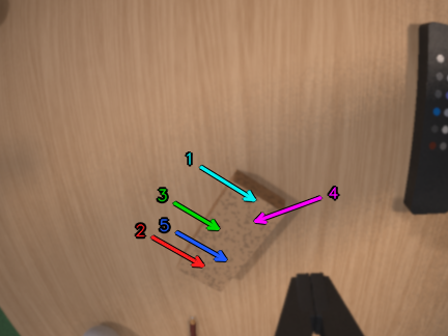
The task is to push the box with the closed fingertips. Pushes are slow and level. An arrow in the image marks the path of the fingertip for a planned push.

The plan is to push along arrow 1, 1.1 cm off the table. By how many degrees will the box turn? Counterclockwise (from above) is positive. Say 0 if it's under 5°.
-28

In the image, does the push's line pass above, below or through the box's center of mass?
Above it

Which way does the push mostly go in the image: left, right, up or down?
right

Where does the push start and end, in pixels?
From (201, 167) to (253, 199)
